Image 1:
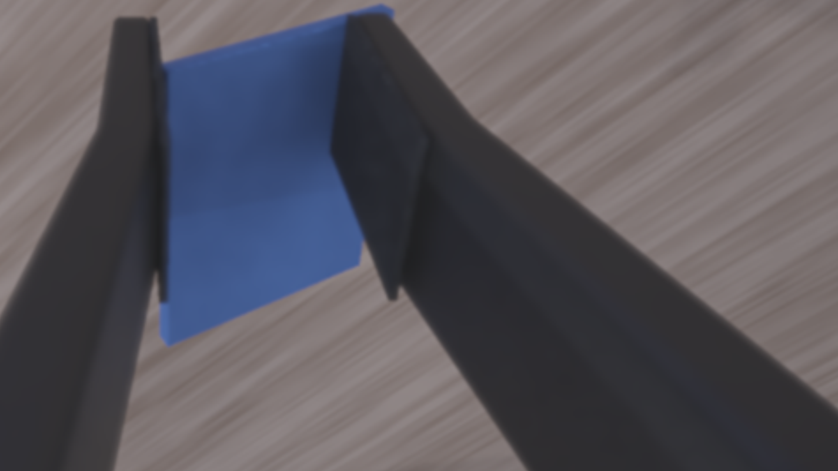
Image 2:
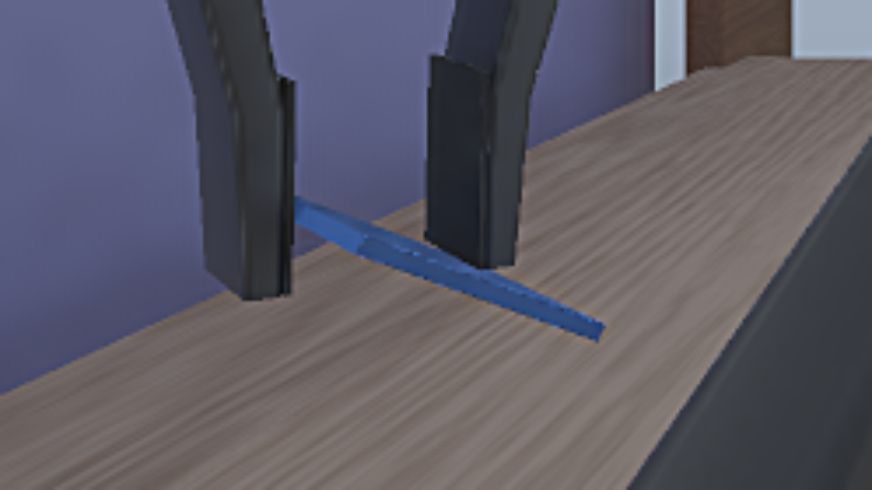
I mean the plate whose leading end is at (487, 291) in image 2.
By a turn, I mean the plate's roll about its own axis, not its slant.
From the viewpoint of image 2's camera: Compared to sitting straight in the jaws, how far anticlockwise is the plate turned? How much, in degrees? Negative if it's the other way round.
-27
